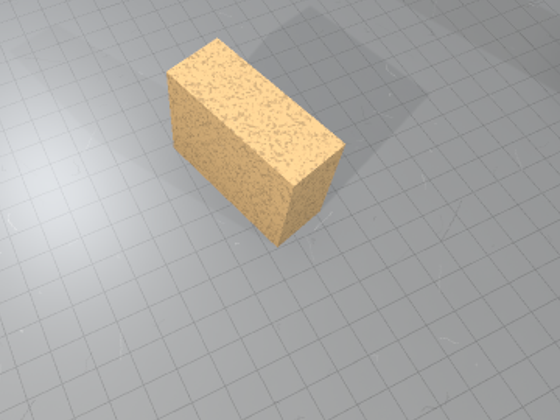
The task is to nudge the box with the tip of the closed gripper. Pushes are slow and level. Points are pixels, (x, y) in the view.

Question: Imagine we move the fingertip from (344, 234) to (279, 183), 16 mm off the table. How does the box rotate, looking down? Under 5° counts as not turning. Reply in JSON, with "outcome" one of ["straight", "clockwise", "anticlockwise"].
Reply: {"outcome": "straight"}
